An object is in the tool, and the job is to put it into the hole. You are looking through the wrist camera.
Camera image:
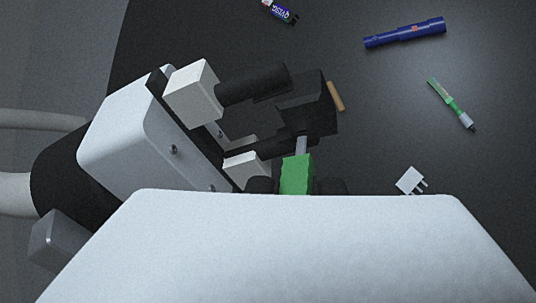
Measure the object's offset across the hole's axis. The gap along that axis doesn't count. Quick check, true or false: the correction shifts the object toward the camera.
True
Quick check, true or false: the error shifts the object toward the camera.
False
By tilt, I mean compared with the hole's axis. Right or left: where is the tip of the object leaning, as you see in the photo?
right
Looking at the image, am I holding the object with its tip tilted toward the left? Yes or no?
No
